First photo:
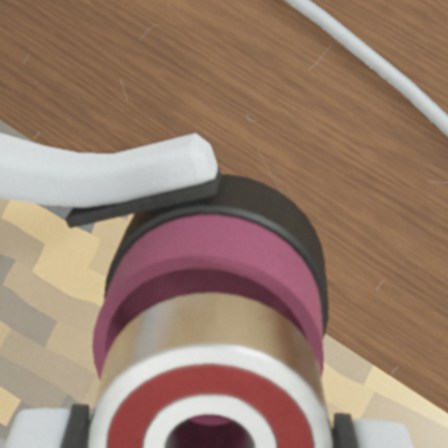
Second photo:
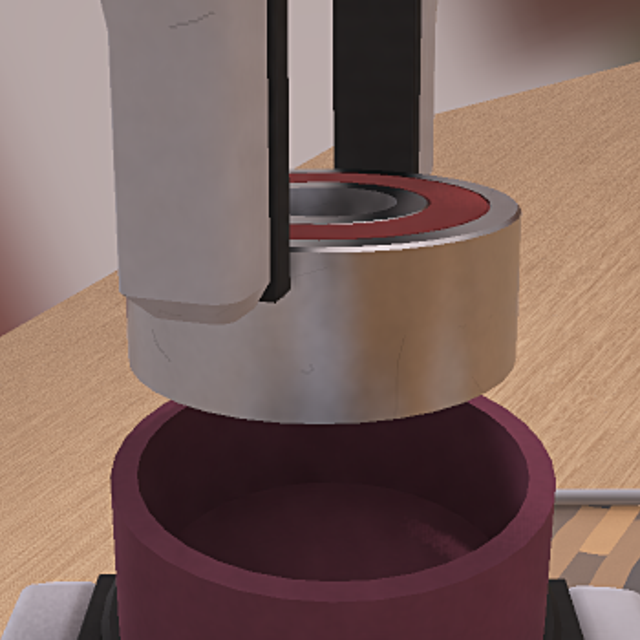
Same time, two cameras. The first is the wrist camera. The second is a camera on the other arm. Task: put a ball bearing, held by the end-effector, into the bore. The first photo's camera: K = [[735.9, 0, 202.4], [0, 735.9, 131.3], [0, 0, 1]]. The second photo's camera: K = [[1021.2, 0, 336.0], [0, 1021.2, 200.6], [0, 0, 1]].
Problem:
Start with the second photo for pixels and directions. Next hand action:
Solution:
Swing the ball bearing's tail end 5.0° toward the viewer, pivoting on its leading end. Shift the ball bearing 1 mm to the right and 2 mm toward the viewer. Then slide it straight in.

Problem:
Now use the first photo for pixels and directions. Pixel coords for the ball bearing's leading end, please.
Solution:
(211, 390)

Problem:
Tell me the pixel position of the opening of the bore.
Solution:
(206, 358)

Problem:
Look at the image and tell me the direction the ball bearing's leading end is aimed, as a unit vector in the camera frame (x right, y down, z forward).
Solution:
[0.03, -0.31, 0.95]

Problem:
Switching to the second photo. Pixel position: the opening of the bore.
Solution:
(333, 458)

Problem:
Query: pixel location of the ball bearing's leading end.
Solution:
(322, 345)

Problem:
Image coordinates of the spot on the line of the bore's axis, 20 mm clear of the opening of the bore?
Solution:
(335, 240)

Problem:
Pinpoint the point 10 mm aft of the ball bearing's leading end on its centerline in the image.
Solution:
(322, 233)

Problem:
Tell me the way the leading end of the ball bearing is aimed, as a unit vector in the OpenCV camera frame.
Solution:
[0.00, 0.98, 0.20]

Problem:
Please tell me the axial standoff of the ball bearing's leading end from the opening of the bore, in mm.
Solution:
10 mm

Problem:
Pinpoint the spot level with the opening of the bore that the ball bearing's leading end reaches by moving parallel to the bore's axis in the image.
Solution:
(322, 445)

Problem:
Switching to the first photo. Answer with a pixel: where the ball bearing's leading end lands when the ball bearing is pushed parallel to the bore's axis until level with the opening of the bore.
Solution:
(217, 350)
